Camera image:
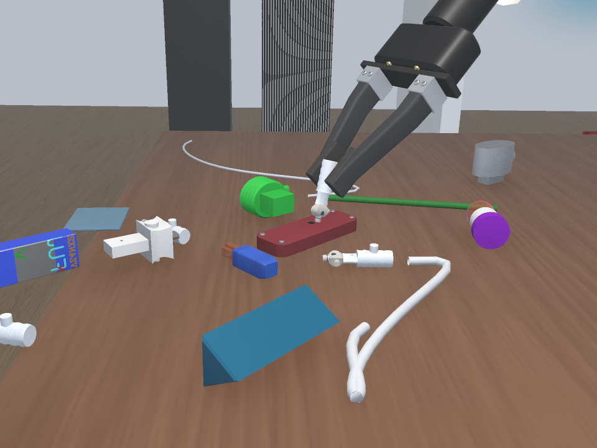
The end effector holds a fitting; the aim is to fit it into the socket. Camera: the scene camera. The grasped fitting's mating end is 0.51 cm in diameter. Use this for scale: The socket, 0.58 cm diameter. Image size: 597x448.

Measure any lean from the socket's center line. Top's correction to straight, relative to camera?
14° toward the camera.
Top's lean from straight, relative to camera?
14° away from the camera.
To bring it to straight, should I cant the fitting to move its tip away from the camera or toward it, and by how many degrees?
Tip away from the camera, 14°
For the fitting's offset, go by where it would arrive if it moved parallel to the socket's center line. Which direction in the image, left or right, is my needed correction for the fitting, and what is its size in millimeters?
Left, 5.0 mm
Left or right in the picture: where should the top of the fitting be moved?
Left
